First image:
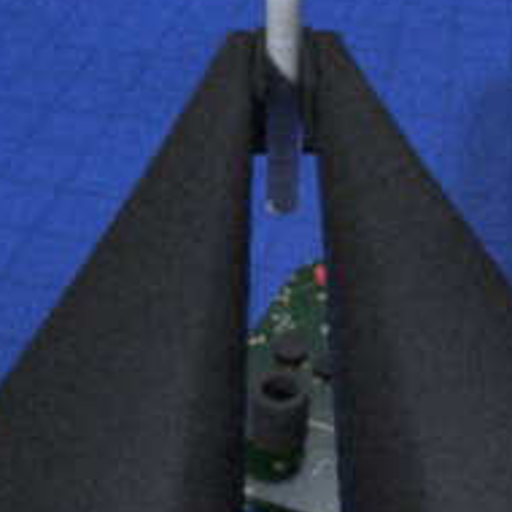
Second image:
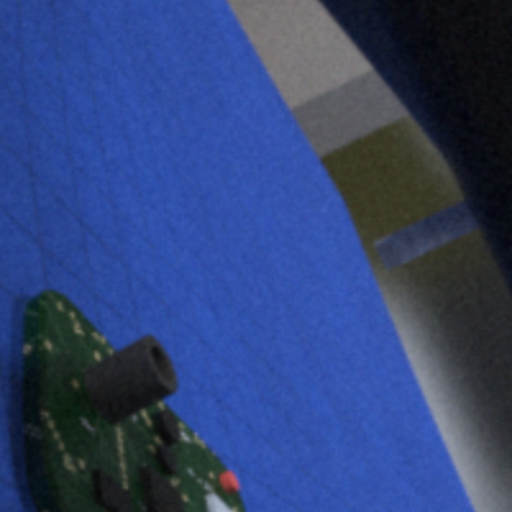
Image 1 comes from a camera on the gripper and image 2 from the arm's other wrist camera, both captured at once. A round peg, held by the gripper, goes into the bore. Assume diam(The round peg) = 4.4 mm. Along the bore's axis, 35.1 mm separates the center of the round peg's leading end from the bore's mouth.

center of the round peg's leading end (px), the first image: (282, 205)
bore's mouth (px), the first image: (280, 388)
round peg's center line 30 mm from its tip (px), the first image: (284, 11)
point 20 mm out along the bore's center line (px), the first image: (281, 294)
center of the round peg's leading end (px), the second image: (381, 256)
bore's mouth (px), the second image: (161, 363)
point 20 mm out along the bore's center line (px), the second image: (282, 300)
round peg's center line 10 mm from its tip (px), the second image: (445, 225)
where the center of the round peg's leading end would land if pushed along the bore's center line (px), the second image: (167, 366)
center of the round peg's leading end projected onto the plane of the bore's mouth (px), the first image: (280, 380)
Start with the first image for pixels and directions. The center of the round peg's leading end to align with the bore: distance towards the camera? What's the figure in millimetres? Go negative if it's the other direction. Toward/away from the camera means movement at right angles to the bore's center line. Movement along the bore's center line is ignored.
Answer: 1.8
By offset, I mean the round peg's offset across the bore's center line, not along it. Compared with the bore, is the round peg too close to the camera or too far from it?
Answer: Too far
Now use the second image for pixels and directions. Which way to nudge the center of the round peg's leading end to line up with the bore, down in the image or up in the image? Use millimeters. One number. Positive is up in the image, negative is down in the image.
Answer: 0.8
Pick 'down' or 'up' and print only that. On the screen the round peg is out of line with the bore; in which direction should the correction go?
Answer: up
